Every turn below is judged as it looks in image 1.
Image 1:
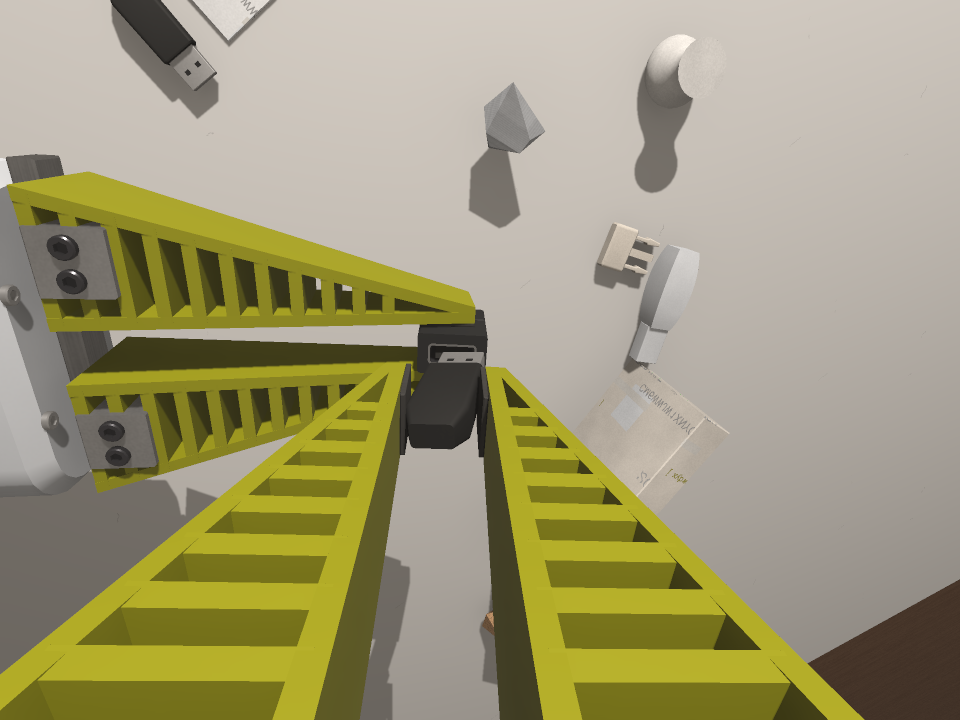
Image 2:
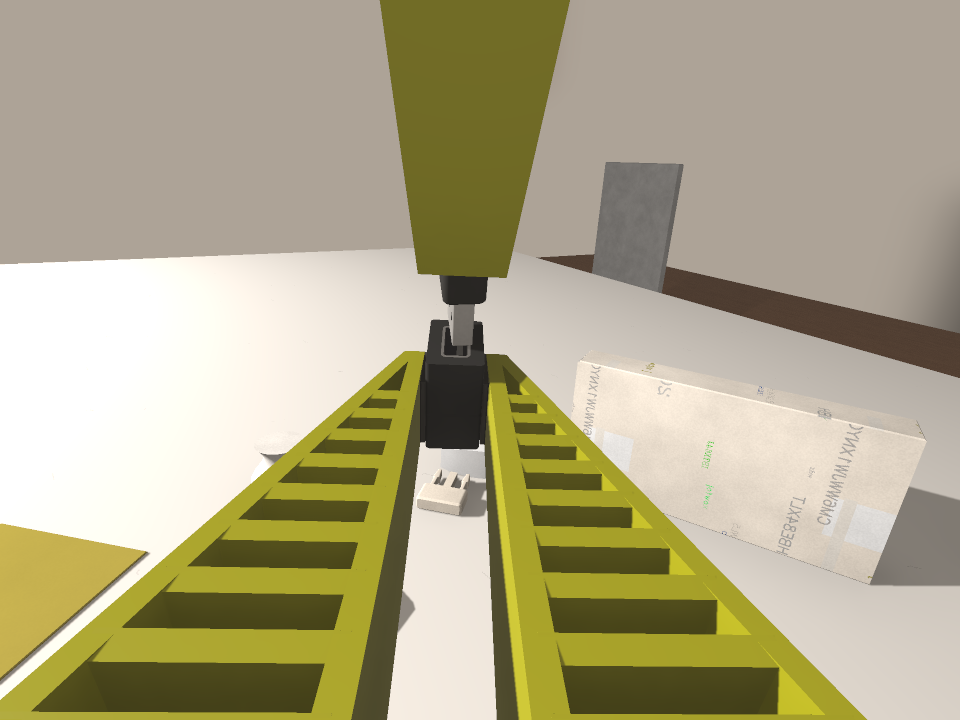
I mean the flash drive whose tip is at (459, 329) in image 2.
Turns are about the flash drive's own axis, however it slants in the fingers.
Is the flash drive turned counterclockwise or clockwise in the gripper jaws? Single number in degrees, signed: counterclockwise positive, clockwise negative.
7

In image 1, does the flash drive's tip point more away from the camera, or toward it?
Away

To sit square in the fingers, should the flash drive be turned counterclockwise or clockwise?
Clockwise
